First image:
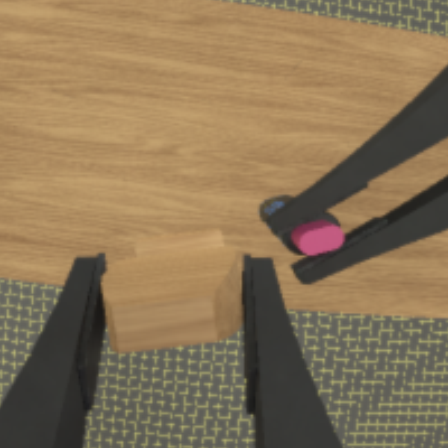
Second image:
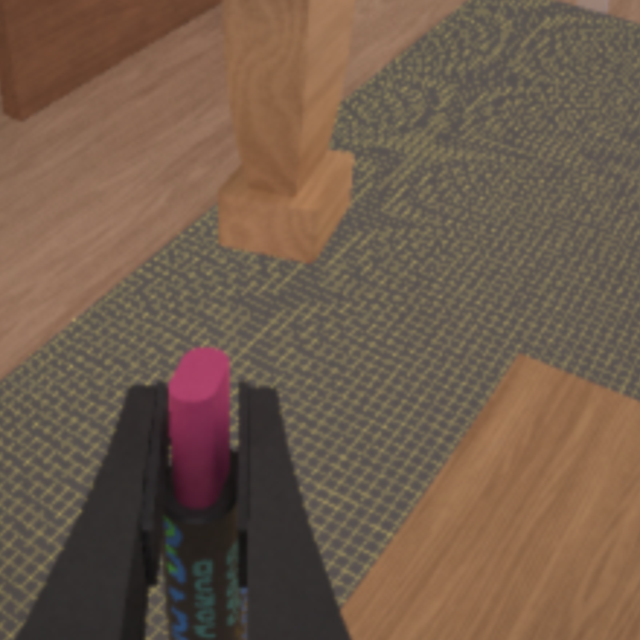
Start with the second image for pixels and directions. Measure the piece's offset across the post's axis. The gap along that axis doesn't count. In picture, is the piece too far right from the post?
Yes
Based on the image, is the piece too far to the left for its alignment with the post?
No
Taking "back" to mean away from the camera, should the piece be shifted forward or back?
forward
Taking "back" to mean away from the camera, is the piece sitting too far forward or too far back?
too far back
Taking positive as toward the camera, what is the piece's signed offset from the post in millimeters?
-32.0 mm
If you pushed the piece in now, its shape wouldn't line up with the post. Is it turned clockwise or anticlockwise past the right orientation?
It's turned clockwise past it.
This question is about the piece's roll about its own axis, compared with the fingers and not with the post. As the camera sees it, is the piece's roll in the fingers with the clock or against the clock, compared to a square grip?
against the clock
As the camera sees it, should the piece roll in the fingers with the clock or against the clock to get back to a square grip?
with the clock
